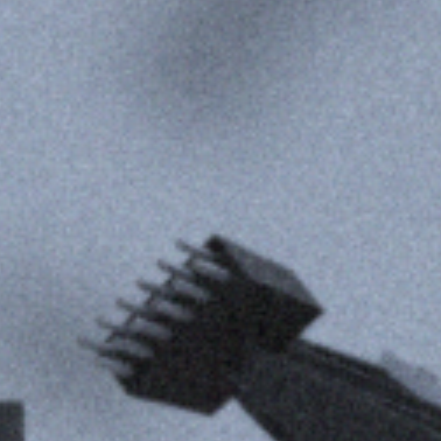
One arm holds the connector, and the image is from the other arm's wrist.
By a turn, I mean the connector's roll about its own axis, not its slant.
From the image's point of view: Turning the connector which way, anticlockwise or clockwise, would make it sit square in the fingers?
anticlockwise
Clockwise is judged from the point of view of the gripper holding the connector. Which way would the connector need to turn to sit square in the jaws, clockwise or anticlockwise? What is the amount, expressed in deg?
clockwise, 17.2°
